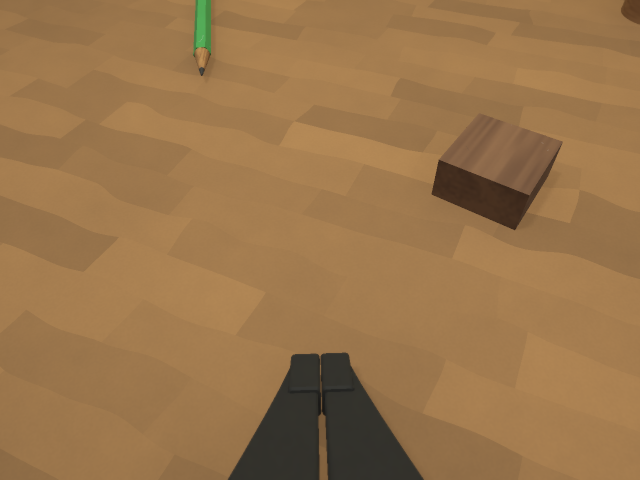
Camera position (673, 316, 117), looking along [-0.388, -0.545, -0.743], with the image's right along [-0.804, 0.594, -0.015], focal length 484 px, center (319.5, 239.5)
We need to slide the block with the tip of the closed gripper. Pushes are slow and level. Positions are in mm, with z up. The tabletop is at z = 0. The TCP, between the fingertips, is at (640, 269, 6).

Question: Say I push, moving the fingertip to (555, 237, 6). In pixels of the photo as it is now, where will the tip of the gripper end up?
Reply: (460, 166)

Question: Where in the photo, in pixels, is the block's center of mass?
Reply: (496, 168)

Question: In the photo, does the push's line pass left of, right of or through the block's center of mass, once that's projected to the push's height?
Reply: Left of it

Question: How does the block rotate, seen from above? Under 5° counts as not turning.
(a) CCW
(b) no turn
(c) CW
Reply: c
